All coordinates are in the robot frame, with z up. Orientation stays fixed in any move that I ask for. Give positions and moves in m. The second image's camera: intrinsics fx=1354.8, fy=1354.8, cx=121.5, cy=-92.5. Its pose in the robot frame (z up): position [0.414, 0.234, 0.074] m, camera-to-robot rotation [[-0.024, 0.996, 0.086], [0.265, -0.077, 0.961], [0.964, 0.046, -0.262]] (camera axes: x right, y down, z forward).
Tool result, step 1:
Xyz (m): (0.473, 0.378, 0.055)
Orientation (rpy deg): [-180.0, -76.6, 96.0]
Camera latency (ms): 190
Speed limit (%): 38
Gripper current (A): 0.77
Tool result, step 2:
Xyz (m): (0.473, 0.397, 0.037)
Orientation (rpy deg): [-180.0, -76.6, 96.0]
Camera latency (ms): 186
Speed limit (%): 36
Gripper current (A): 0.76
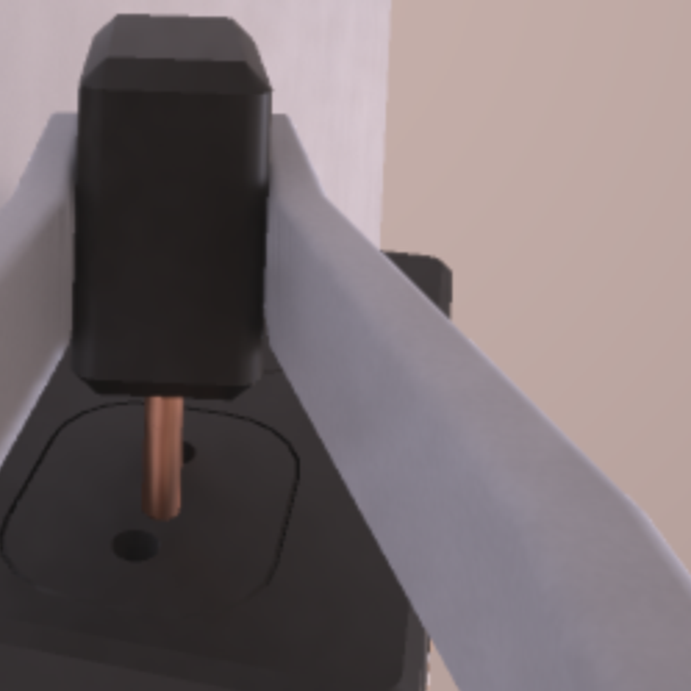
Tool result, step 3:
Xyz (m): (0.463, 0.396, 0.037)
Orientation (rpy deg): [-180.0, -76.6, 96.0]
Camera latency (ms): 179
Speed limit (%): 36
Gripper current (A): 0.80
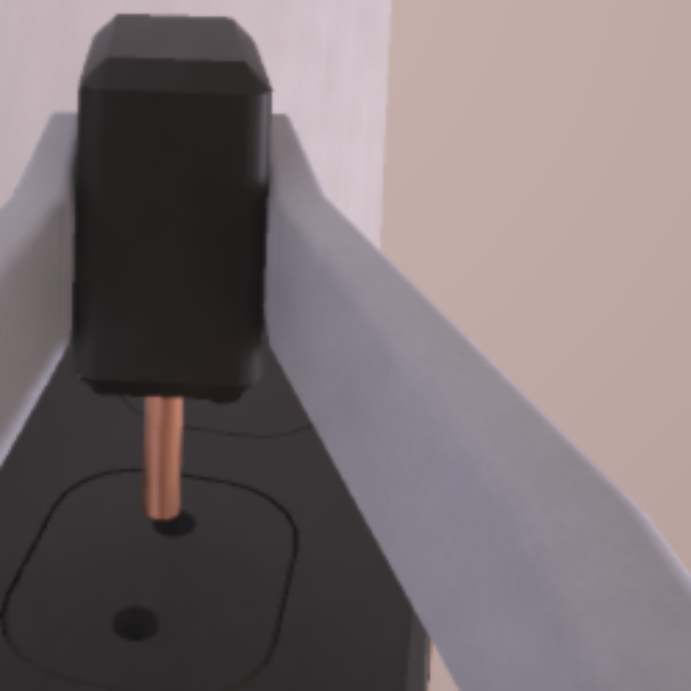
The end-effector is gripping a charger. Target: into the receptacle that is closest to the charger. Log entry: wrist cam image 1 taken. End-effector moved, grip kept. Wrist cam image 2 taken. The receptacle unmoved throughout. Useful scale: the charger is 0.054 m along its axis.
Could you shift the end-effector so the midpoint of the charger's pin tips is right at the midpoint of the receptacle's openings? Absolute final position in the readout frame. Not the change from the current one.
(0.475, 0.395, 0.037)

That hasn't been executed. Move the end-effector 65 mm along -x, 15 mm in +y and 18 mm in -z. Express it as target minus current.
(-0.065, 0.015, -0.018)
